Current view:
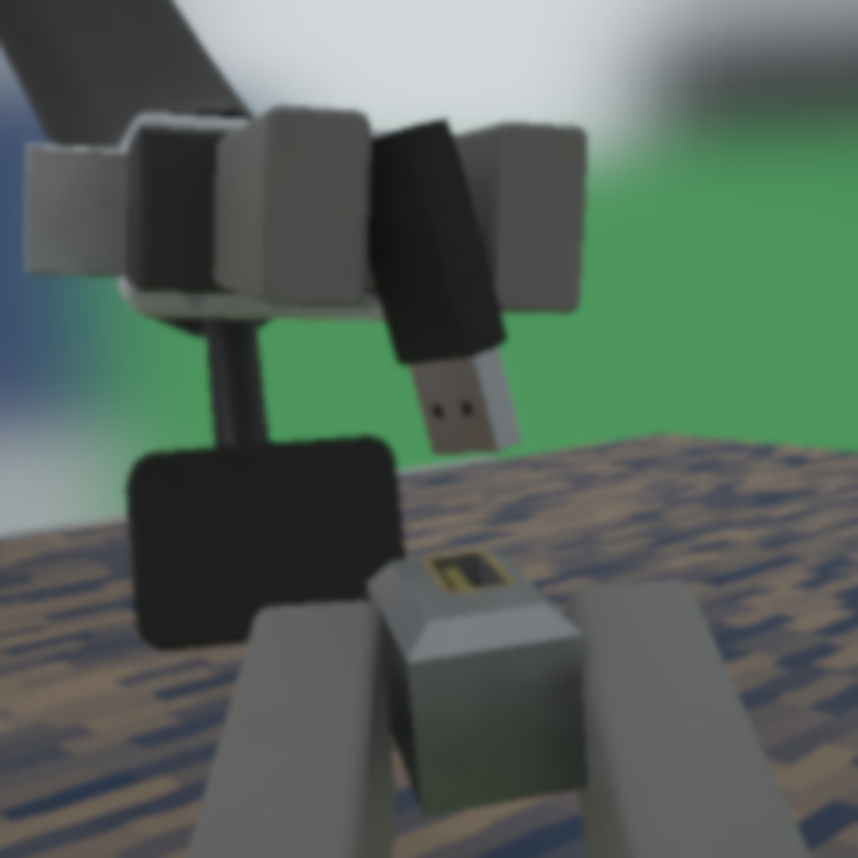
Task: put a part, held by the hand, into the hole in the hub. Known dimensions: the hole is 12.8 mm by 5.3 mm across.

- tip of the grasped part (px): (477, 449)
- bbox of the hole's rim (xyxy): [428, 552, 508, 592]
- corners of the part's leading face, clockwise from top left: (431, 456), (457, 445), (524, 441), (498, 453)
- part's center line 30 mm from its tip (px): (413, 208)
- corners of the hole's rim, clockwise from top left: (428, 559), (479, 552), (508, 583), (452, 592)
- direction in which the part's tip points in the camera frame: [0.26, 0.96, 0.15]
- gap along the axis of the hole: 5.7 mm
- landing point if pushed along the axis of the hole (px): (481, 494)
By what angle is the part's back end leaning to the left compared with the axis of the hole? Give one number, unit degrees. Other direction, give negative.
9.3
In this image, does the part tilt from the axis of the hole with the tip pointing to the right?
yes
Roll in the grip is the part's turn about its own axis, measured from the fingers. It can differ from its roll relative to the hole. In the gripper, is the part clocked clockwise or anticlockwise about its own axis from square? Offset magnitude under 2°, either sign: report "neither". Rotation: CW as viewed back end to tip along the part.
anticlockwise
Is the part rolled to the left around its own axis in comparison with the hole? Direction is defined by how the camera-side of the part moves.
no
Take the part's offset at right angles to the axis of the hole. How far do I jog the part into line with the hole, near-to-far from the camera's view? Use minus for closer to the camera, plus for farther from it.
-34.8 mm
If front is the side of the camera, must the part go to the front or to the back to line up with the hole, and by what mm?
To the front, 34.8 mm.
